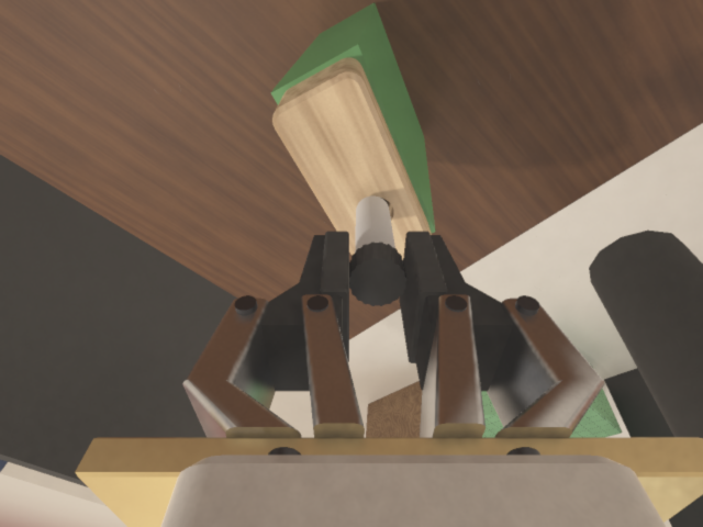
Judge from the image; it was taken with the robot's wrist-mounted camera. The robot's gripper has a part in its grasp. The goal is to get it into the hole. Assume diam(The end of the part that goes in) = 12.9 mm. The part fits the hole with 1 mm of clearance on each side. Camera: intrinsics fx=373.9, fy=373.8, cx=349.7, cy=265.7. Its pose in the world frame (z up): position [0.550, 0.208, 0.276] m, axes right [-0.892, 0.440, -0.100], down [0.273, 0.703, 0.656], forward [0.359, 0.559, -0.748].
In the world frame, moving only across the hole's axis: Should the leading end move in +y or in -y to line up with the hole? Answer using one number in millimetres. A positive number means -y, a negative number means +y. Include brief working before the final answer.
Move right ≈ 1.0 mm, along [-0.94, 0.33, -0.10]
Move away from the camera ≈ 3.1 mm, along [0.32, 0.95, 0.04]
y: 1.0 × 0.33 + 3.1 × 0.95 = 3.3 mm
Answer: -3.3
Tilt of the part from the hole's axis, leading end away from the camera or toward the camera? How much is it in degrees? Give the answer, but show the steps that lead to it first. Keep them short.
If it were straight, the part would be seen about 30° from end-on
It's seen about 23° from end-on
Its tail end leans 30 - 23 = 7° toward the camera, so its leading end points away from the camera
Answer: Away, 7°
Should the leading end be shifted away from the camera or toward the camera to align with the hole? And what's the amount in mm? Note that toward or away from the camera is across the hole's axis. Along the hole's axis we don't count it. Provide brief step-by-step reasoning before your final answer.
Leading end at [372, 210], hole at [375, 213]
Gap along the axis ≈ 2.6 mm
Pushed straight in, it lands at [372, 207]
Its miss has a component of 6.7 px toward the camera
Scale that way ≈ 2.18 px/mm
Offset = 6.7 / 2.18 = 3.1 mm
Answer: Away, 3.1 mm
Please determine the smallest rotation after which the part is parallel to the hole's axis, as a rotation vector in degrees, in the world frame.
[-7, 2, -1]
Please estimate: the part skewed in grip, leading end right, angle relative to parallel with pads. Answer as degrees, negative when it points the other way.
1
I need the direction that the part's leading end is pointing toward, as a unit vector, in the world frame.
[0.14, 0.12, -0.98]
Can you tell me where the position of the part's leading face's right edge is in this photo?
[387, 209]
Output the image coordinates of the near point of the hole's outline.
[373, 197]
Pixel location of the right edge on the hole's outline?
[393, 211]
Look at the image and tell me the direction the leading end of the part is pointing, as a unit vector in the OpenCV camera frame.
[0.02, -0.52, 0.85]
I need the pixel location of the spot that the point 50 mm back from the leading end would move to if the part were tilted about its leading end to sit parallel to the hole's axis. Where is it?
[380, 298]
